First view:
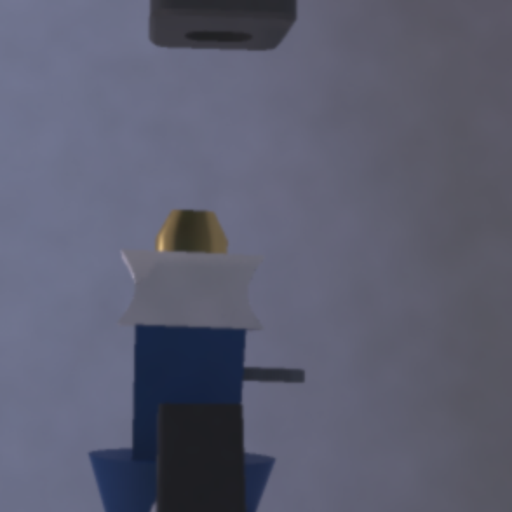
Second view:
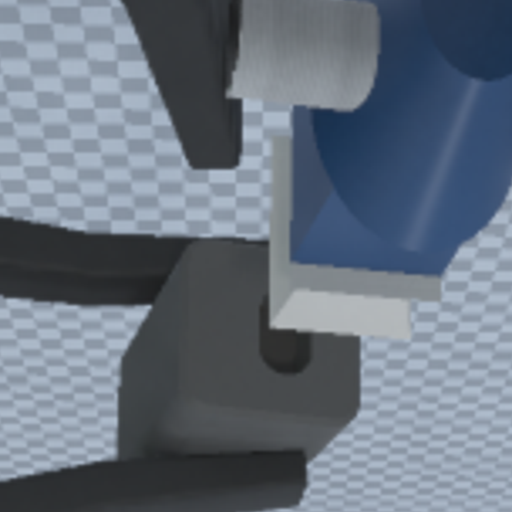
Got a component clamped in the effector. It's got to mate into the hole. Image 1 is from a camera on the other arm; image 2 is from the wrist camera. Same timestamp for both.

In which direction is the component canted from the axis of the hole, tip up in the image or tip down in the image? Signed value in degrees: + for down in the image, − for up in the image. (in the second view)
-2

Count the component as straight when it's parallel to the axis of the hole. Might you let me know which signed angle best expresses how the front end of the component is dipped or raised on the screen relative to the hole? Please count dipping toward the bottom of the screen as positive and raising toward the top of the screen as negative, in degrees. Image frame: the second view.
-2°

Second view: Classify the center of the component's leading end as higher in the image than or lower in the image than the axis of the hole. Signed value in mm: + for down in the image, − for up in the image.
4.4

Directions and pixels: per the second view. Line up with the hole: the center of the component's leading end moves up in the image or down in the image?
up

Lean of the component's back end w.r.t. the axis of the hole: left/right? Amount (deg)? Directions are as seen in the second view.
left, 5°

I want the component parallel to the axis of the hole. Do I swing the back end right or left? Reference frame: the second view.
right

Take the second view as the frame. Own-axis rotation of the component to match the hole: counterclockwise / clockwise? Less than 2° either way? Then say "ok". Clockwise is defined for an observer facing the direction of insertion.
ok

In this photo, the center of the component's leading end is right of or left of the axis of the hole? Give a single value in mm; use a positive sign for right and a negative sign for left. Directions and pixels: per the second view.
-4.6

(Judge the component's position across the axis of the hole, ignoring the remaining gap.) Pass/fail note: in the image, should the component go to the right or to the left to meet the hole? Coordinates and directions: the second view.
To the right
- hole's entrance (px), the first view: x=218, y=36
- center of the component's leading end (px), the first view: x=192, y=212
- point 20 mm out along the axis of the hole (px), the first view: x=217, y=151
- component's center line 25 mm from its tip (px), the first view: x=186, y=370
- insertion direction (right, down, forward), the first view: [0.01, -0.99, 0.15]
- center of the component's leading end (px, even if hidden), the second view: x=325, y=262
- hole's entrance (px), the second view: x=285, y=331
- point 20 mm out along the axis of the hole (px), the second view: x=334, y=269
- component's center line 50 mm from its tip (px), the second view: x=457, y=40
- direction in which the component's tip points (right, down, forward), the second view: [-0.25, 0.29, 0.92]
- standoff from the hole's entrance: 30.7 mm
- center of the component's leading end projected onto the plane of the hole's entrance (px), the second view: x=250, y=358
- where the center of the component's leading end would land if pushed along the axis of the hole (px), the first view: x=195, y=29
